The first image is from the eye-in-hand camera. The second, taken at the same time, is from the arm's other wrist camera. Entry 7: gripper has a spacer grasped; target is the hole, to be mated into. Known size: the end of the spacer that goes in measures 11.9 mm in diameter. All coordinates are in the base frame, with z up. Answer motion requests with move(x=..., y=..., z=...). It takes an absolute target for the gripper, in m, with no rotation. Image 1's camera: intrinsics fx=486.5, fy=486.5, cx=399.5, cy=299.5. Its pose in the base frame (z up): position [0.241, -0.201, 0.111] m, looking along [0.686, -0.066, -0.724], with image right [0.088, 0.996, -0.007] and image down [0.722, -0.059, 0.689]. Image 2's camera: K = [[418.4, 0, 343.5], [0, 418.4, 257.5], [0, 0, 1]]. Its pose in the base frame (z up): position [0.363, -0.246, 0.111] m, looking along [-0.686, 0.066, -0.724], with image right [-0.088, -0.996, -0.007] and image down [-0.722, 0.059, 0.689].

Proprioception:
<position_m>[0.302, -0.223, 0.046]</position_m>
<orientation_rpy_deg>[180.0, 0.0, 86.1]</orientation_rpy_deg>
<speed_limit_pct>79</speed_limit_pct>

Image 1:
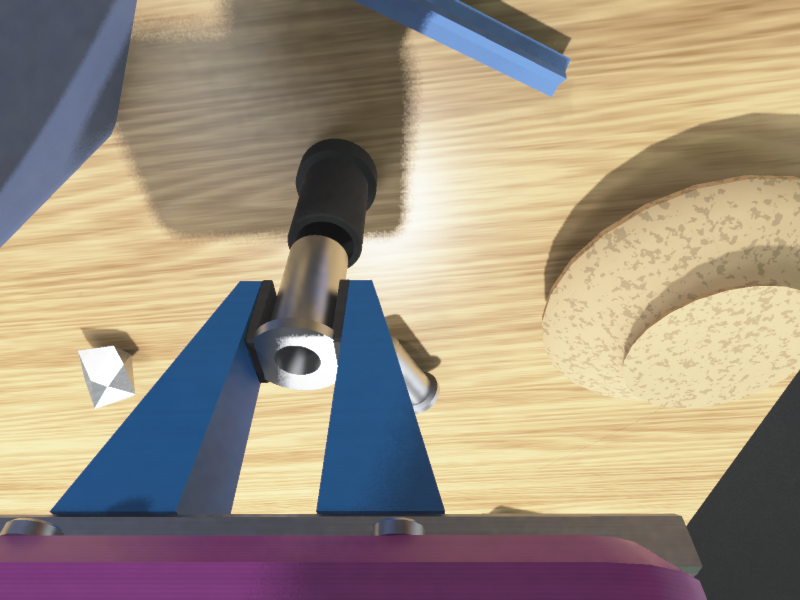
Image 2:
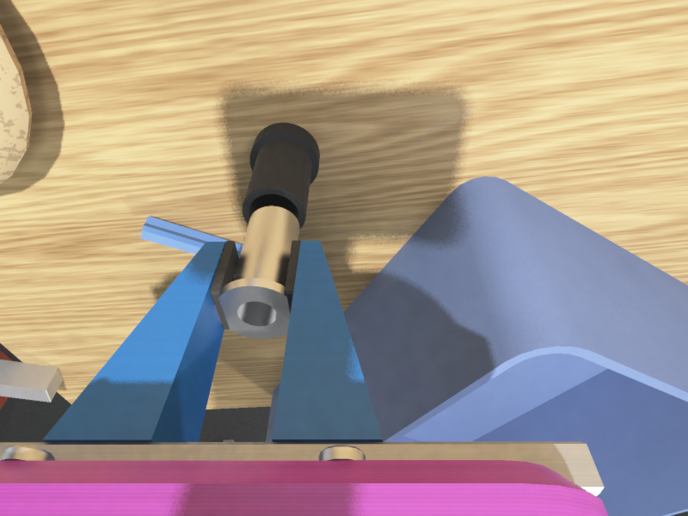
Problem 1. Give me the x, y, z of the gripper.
[0.302, -0.223, 0.046]
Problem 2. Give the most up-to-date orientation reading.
[180.0, 0.0, 86.1]
